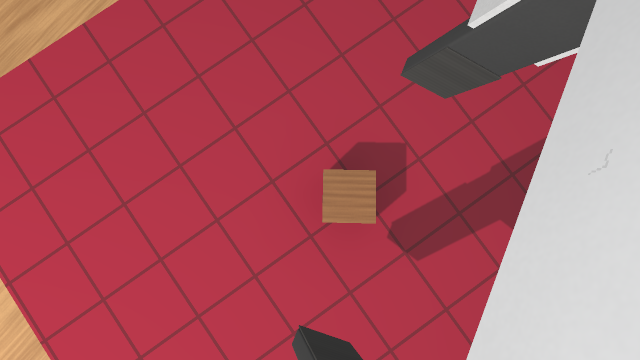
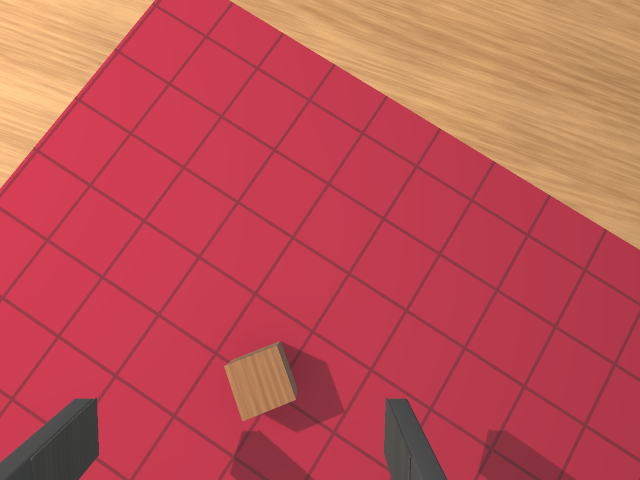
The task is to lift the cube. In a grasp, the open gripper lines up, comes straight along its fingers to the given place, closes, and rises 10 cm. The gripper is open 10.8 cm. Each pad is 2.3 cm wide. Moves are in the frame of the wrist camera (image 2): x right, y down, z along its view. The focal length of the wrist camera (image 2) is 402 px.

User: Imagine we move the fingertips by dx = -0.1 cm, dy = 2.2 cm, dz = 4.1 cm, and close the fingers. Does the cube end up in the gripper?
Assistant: No.

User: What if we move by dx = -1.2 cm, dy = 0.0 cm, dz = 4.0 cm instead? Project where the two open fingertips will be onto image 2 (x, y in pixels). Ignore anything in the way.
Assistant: (119, 387) and (346, 387)

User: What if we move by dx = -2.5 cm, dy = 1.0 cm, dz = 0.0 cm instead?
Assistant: (31, 454) and (319, 452)

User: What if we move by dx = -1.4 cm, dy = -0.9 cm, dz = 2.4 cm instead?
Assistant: (97, 379) and (345, 380)

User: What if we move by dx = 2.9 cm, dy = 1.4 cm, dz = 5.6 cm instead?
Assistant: (214, 402) and (422, 402)
